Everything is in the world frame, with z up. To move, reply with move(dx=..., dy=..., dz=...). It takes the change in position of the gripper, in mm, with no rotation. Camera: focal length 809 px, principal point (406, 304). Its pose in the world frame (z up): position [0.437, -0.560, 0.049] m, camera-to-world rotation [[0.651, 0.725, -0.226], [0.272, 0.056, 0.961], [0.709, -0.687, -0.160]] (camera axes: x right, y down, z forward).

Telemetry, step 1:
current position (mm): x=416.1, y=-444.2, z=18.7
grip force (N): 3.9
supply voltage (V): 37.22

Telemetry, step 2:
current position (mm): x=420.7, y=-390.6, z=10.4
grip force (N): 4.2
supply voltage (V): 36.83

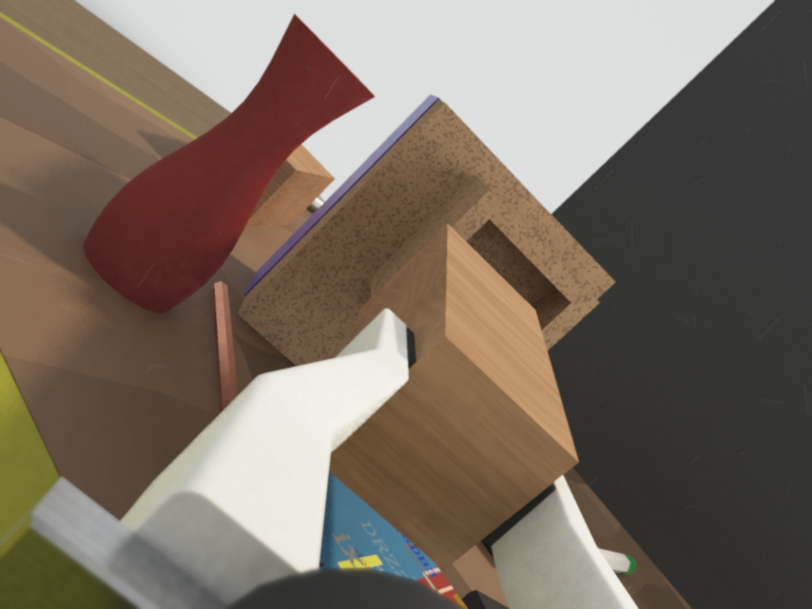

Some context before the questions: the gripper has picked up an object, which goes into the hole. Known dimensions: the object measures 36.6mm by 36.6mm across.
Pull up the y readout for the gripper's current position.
-390.6
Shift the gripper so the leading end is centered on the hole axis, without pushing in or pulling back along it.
move(dx=8.5, dy=4.3, dz=8.7)
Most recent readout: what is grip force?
4.2 N
